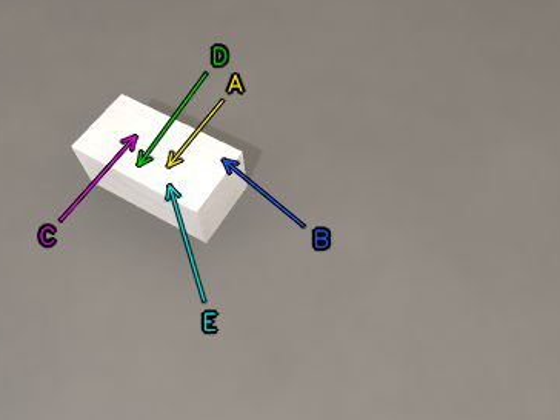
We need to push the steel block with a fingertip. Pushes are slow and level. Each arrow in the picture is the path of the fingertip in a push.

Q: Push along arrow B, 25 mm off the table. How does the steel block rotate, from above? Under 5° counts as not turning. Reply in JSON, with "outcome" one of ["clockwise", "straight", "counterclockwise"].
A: {"outcome": "counterclockwise"}
